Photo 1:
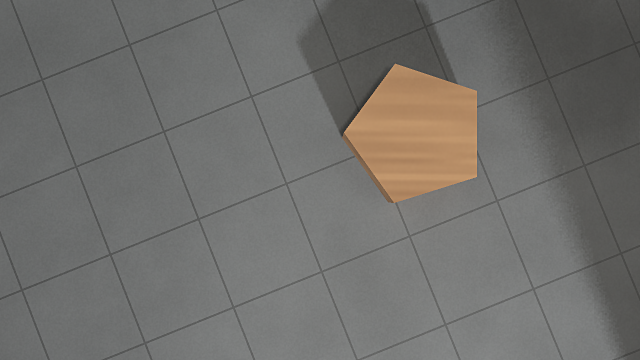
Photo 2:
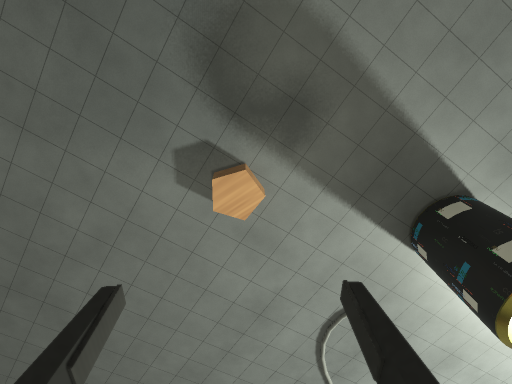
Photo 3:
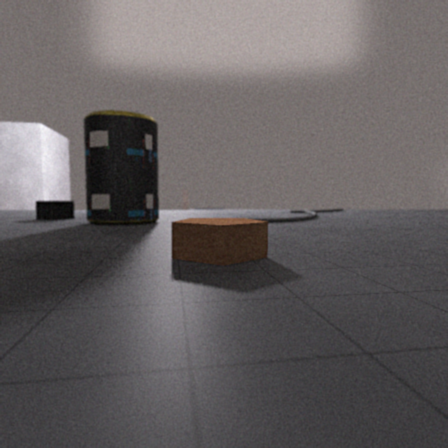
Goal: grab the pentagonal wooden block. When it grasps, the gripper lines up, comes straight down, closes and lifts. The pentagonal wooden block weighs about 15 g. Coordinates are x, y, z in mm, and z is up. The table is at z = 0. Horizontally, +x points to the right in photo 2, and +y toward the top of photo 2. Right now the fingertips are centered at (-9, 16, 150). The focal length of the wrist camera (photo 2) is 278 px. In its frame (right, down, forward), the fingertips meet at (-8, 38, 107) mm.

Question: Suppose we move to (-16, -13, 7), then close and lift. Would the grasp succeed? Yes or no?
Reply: Yes

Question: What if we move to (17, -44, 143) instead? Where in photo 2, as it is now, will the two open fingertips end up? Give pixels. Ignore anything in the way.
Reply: (206, 379) and (374, 374)

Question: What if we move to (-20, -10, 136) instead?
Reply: (121, 317) and (301, 313)

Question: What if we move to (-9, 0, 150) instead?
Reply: (131, 324) and (336, 320)

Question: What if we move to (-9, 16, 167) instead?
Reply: (103, 333) and (358, 326)
